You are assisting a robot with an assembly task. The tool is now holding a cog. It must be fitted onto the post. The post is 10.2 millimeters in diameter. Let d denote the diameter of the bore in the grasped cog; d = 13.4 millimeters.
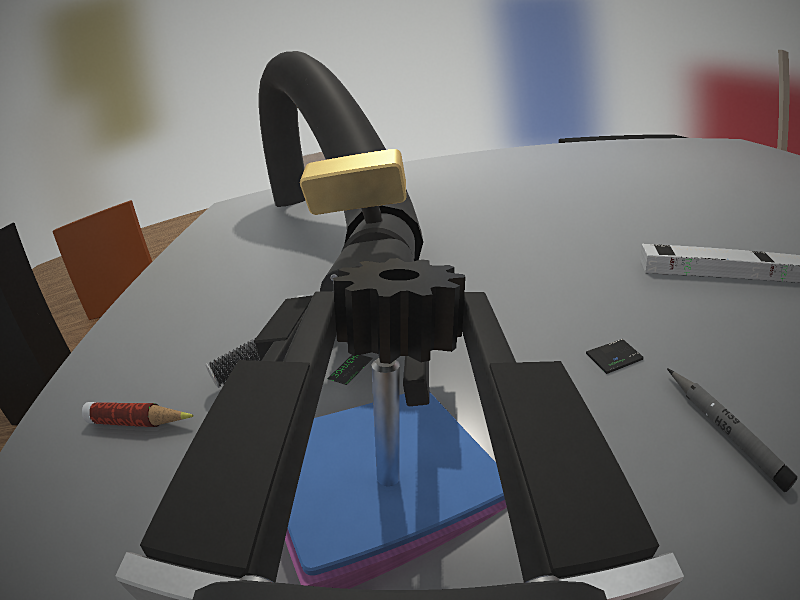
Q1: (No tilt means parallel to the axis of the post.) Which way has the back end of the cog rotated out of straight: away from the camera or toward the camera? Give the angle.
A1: Away from the camera, 4°
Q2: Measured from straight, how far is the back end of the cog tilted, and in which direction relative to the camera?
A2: 4°, away from the camera
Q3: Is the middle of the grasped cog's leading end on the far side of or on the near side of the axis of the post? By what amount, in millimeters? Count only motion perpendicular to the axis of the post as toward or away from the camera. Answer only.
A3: near side, 0.5 mm
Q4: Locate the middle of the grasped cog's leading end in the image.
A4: (399, 333)
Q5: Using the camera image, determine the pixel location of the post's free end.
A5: (385, 361)
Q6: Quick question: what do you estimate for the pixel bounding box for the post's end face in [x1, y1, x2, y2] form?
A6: [375, 356, 395, 367]
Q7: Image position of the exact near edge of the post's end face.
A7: (385, 367)
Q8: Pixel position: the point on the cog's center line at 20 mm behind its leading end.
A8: (399, 278)
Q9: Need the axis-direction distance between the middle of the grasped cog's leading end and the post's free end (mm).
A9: 11.8 mm
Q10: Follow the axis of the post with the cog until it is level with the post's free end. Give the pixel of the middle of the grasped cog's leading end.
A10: (399, 362)
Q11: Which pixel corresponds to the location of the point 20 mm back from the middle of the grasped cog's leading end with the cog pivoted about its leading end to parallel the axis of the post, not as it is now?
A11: (399, 279)
